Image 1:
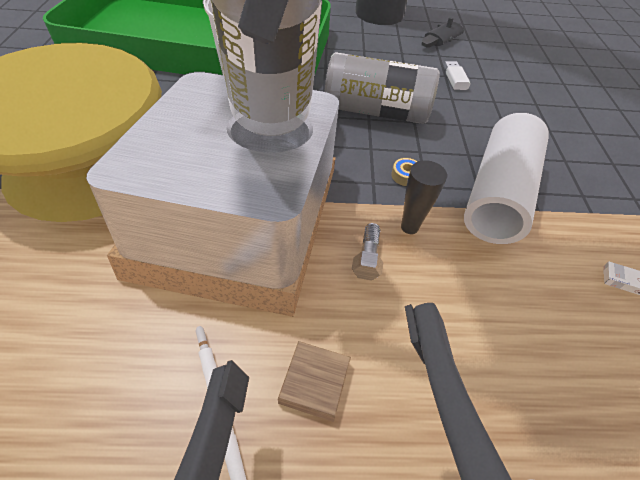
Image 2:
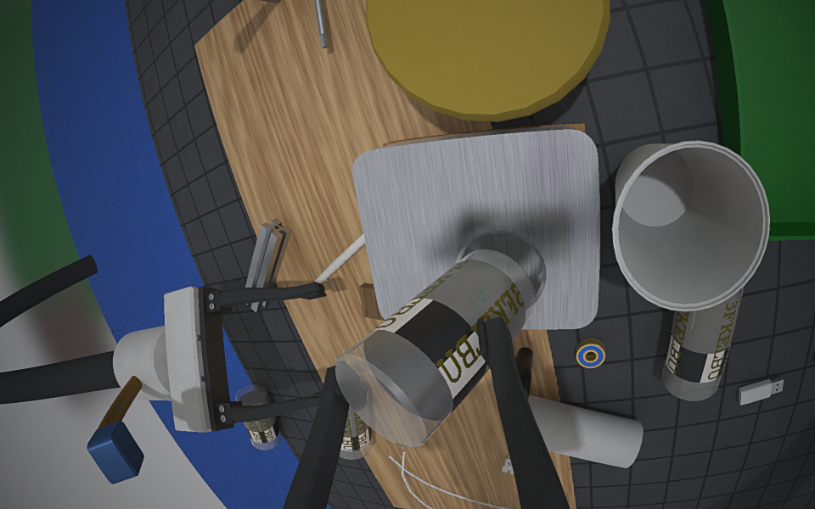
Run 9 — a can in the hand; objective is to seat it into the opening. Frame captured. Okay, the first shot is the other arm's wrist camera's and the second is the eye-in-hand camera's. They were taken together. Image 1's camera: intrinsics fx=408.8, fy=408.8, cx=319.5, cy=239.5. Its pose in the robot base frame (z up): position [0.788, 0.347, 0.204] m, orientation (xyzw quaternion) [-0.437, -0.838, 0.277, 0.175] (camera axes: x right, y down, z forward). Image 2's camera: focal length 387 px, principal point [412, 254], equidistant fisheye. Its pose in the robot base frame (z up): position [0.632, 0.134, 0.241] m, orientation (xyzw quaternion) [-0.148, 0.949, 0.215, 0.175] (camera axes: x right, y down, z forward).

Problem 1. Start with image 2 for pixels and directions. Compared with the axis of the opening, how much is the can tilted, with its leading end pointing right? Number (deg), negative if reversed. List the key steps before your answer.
Leading end at [497, 288]
50 mm back along its center line: [434, 349]
If it were straight, that would be at [480, 346]
The difference has a component of 43.9 px left
At about 2.61 px/mm, that's 43.9 / 2.61 = 16.8 mm
Its rear end leans asin(16.8 / 50) = 20° that way, so its leading end points right
Answer: +20
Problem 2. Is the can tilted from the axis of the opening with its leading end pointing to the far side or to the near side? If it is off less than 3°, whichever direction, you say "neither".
Near side
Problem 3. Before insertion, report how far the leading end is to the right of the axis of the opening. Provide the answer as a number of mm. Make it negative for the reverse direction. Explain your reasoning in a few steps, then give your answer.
Leading end at [497, 288], opening at [500, 275]
Gap along the axis ≈ 14.4 mm
Pushed straight in, it lands at [500, 276]
Its miss has a component of 0.5 px right
Scale that way ≈ 1.94 px/mm
Offset = 0.5 / 1.94 = 0.3 mm
Answer: +0.3
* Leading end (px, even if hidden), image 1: [270, 103]
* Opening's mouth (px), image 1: [270, 127]
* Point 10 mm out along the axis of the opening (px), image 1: [270, 111]
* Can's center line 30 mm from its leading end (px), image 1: [269, 61]
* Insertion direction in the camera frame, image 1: [-0.07, 0.69, 0.72]
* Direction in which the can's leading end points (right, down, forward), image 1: [-0.09, 0.34, 0.94]
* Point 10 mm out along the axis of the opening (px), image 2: [497, 283]
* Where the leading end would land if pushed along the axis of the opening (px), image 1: [271, 127]
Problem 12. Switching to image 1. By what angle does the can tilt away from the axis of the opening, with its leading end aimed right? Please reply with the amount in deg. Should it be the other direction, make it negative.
+1
